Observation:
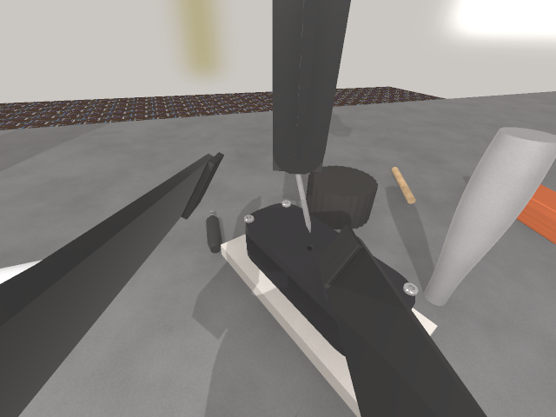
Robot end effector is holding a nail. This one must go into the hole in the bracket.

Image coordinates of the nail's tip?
[310, 232]
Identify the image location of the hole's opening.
[309, 247]
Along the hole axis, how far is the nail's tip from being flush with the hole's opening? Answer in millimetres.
11 mm
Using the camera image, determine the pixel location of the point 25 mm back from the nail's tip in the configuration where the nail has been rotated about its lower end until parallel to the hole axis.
[315, 188]
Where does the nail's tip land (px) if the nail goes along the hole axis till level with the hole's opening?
[307, 249]
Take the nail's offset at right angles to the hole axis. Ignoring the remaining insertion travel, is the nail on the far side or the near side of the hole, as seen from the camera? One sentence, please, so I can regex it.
It is on the near side.
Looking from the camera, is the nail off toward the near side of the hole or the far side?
Near side
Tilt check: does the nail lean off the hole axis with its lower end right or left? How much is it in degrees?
right, 19°
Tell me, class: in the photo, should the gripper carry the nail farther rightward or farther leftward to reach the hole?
It should carry it farther rightward.
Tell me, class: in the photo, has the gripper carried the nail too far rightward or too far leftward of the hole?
It has carried it too far leftward.
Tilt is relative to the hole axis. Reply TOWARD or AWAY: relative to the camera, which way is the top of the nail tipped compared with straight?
AWAY
